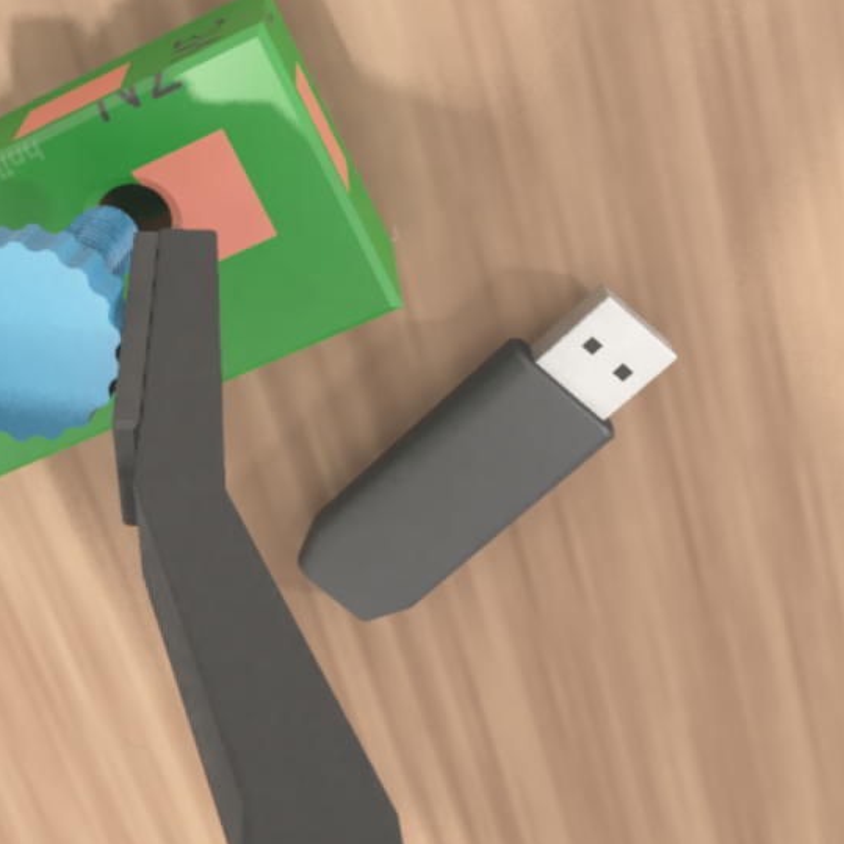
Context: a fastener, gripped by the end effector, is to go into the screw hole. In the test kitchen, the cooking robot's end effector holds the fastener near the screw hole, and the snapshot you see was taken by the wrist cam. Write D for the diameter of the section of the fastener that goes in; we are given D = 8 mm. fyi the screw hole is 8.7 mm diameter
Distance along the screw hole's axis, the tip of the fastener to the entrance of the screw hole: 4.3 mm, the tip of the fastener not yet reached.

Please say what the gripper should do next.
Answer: Tilt the fastener's rear end 9° to the right, pivoting on its tip. Shift the fastener 0.22 cm to the right and 0.09 cm nearer to the camera. Then guide it straight in.
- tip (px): (106, 239)
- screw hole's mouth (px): (132, 224)
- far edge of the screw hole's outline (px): (121, 259)
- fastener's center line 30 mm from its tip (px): (20, 340)
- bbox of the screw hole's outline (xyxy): [93, 187, 171, 260]
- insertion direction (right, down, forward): [0.11, -0.41, 0.91]
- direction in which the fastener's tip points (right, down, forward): [0.25, -0.35, 0.90]
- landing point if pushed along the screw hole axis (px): (110, 225)
